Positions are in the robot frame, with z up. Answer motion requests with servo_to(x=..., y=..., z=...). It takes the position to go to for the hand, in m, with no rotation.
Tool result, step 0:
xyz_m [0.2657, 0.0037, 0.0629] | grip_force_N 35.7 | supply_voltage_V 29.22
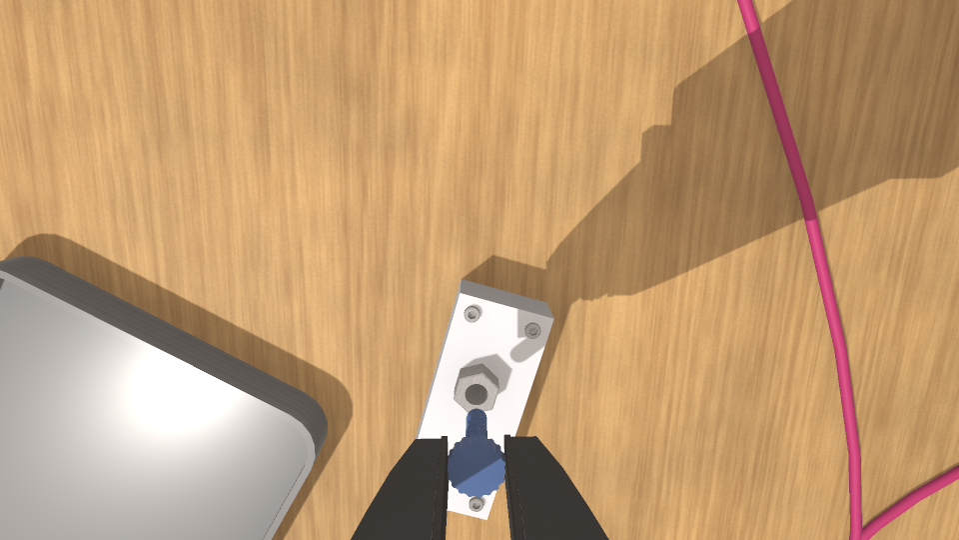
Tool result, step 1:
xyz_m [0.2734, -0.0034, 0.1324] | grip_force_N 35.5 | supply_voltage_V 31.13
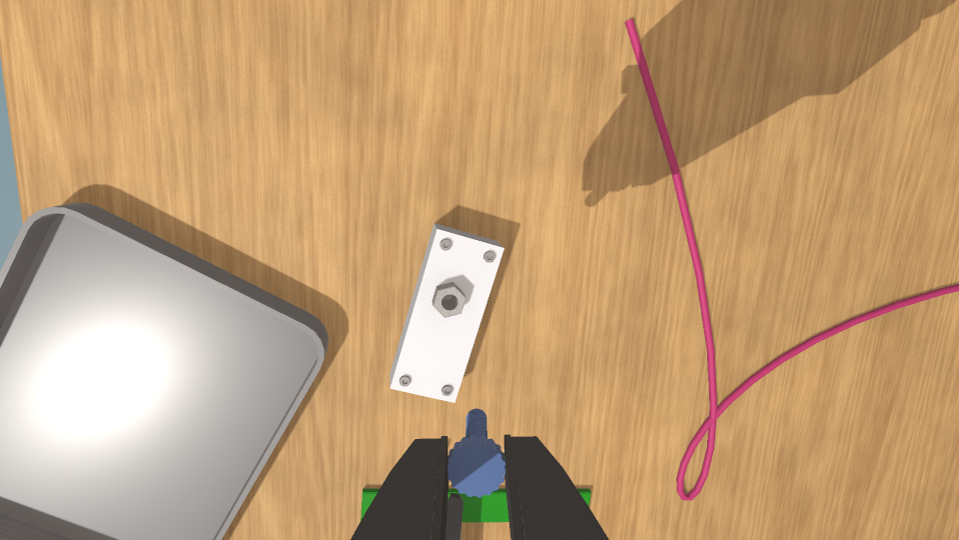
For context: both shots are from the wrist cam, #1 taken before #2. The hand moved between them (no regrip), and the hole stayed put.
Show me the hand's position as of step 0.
[0.2657, 0.0037, 0.0629]
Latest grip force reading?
35.5 N
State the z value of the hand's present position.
0.1324
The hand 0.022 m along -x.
servo_to(x=0.2514, y=-0.0034, z=0.1324)
